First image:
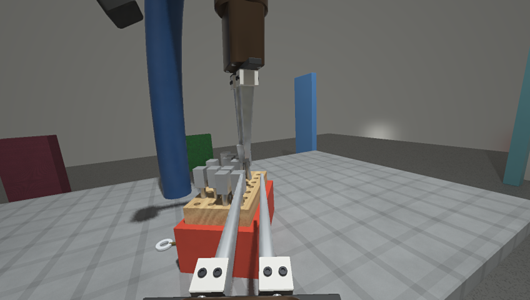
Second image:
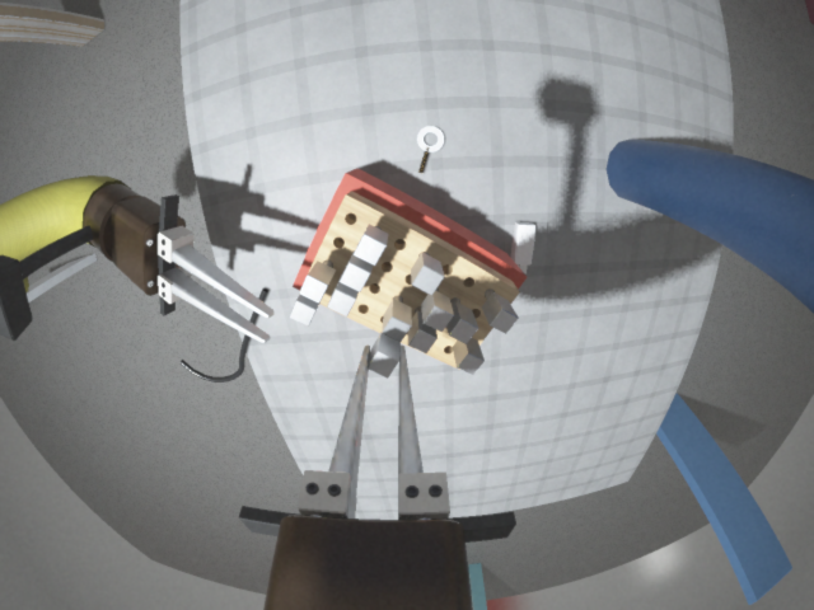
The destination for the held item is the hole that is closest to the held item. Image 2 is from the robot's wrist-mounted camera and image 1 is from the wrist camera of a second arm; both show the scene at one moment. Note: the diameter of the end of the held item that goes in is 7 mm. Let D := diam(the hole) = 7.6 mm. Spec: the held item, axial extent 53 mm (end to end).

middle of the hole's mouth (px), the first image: (251, 186)
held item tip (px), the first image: (249, 180)
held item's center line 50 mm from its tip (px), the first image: (242, 145)
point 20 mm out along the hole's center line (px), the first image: (250, 173)
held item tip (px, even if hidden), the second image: (388, 326)
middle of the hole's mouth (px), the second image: (385, 319)
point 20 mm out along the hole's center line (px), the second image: (384, 335)
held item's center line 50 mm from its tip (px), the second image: (383, 362)
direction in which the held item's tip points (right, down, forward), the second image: [0.01, -0.33, 0.94]
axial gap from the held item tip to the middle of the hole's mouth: 9.1 mm
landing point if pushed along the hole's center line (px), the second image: (389, 319)
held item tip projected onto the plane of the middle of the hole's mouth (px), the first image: (250, 186)

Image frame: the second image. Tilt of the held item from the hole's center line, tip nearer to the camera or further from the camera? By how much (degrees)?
further, 7.3 degrees

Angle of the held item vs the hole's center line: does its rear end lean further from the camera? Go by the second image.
no

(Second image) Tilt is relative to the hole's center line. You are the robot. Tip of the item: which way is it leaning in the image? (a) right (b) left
a

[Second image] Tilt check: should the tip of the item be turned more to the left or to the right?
left

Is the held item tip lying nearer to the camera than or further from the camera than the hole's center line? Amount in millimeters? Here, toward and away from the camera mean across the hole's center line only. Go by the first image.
further, 2.1 mm

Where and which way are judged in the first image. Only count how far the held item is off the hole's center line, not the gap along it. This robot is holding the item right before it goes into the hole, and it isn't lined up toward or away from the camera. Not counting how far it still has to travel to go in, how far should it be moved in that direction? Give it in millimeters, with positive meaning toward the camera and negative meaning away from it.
+2.1 mm
